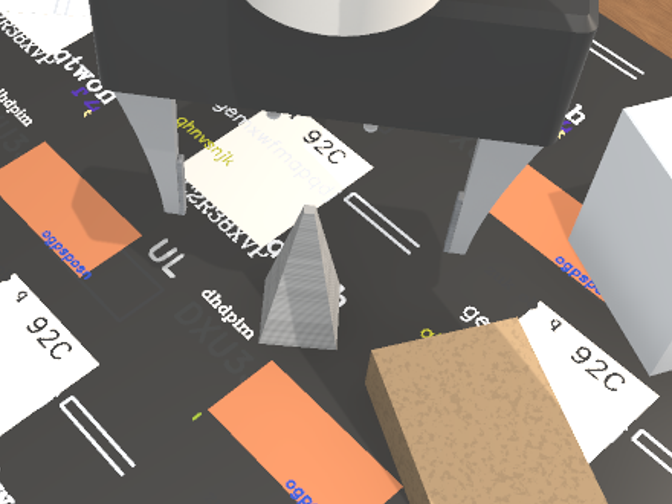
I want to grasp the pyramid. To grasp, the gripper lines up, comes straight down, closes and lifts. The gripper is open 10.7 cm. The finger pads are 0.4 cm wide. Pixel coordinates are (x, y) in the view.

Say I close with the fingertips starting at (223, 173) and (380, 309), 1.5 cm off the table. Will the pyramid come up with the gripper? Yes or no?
No
